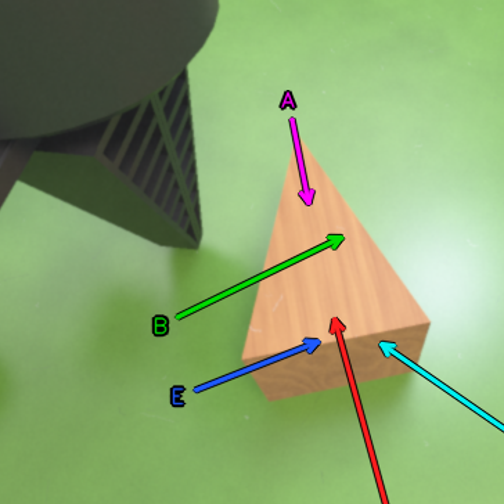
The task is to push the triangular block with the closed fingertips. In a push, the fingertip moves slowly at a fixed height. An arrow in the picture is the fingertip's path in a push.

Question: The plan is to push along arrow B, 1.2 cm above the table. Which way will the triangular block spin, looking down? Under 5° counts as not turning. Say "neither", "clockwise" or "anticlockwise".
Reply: clockwise
